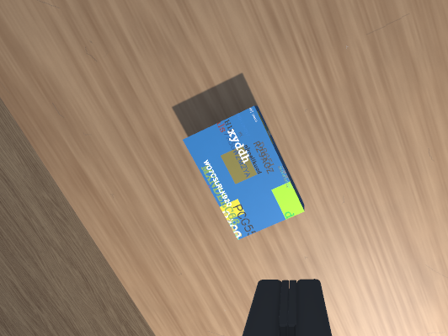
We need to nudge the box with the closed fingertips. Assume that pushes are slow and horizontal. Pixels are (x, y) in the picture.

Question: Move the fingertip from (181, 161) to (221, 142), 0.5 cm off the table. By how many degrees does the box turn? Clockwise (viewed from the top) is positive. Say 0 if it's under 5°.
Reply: 29
